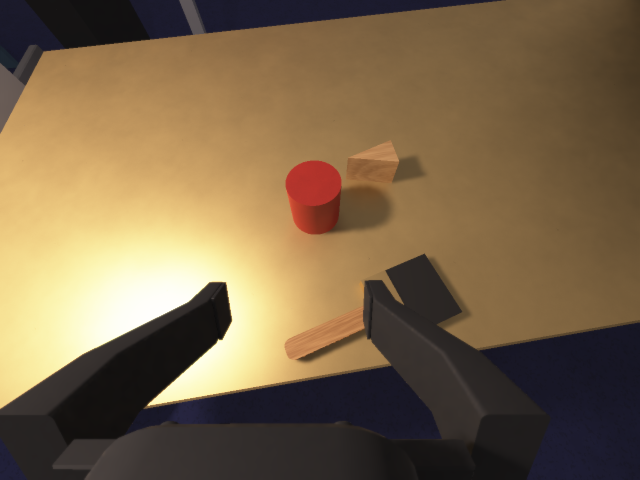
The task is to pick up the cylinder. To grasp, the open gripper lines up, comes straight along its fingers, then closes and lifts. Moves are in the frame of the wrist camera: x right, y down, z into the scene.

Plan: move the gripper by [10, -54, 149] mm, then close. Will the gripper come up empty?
No

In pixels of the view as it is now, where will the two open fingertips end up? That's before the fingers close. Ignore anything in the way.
[288, 217] and [348, 216]
